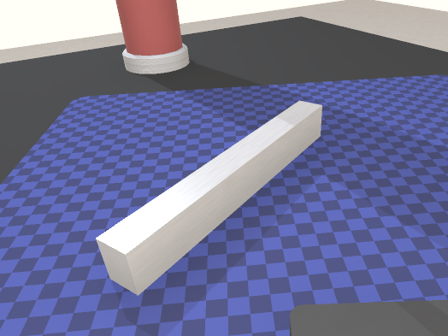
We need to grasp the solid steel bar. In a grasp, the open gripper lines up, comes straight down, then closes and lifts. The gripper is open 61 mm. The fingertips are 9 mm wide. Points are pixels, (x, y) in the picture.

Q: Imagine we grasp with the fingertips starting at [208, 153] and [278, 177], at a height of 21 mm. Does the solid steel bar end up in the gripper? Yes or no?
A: Yes
